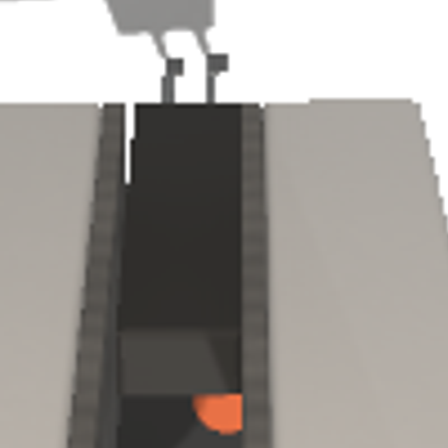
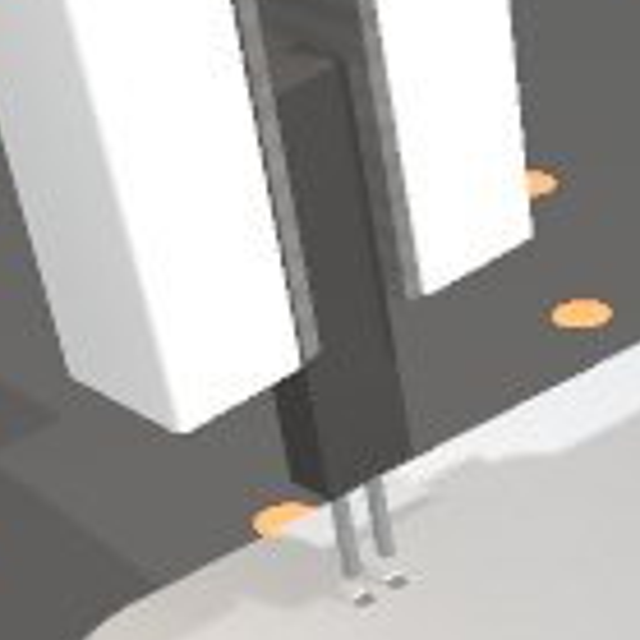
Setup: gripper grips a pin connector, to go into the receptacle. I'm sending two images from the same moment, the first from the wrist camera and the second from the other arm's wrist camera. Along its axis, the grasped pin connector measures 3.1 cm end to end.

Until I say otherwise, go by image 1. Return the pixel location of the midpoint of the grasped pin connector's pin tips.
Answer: (189, 79)

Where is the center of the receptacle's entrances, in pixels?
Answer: (195, 65)

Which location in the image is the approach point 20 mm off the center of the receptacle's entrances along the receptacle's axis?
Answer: (221, 229)

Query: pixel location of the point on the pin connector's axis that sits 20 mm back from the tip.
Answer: (183, 248)

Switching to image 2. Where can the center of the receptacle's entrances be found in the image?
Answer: (379, 589)

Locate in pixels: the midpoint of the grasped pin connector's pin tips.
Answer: (369, 564)

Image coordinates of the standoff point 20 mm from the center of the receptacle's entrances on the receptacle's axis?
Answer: (347, 278)

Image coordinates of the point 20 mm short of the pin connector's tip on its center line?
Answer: (313, 260)

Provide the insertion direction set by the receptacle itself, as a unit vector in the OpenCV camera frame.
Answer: [0.10, 0.86, 0.50]

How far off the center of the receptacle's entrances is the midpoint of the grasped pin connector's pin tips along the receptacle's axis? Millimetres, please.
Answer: 2 mm

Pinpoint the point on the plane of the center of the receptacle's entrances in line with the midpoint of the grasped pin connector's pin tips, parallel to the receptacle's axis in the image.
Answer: (372, 592)

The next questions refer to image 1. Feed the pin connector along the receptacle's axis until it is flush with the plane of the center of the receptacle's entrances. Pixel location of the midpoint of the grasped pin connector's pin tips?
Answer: (187, 65)

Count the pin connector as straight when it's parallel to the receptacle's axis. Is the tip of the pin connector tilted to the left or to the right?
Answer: The tip is tilted to the right.

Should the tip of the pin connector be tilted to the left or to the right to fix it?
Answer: The tip should be tilted to the left.

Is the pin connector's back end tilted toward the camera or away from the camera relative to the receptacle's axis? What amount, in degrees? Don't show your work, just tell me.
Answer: toward, 1 deg
